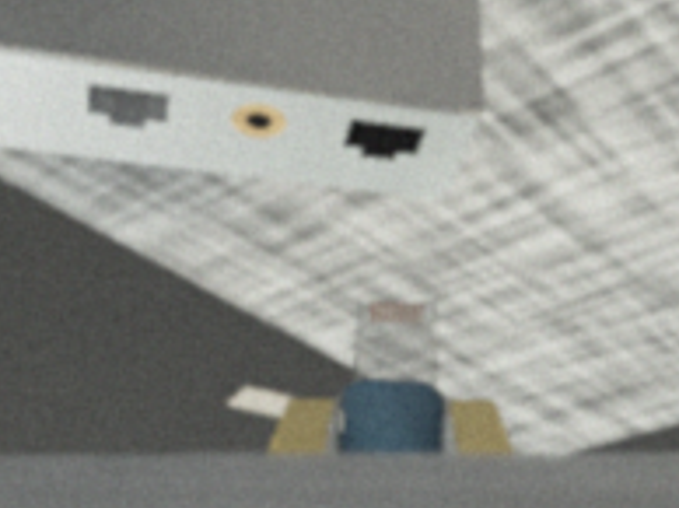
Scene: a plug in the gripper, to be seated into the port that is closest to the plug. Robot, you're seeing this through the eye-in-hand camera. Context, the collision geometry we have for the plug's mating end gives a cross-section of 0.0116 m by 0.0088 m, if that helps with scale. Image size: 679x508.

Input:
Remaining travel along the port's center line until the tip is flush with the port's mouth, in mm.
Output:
32.2 mm
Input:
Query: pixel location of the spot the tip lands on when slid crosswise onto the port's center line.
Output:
[384, 314]
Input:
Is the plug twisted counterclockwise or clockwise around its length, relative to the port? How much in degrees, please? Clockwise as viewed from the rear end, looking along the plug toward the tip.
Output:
Counterclockwise, 12 deg
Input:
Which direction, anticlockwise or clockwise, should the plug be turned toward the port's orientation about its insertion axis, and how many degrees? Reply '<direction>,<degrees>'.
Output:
clockwise,12
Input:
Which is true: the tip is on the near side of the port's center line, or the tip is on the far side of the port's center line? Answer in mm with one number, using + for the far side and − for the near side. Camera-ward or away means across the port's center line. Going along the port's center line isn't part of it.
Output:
-1.1
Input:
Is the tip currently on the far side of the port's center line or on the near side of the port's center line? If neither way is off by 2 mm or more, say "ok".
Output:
ok
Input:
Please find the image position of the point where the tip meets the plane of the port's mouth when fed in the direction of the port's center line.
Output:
[396, 133]
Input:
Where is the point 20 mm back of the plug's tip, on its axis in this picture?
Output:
[392, 432]
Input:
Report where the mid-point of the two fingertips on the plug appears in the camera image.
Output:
[391, 437]
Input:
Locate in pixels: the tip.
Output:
[397, 310]
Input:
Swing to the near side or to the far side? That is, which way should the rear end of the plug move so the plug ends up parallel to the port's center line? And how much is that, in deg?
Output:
Far side, 2 deg
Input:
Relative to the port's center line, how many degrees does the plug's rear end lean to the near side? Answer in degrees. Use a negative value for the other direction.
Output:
2
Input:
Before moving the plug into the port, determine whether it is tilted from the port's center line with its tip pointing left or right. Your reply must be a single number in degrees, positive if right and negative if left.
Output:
2
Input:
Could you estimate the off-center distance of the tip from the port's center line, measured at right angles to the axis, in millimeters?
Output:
2.2 mm
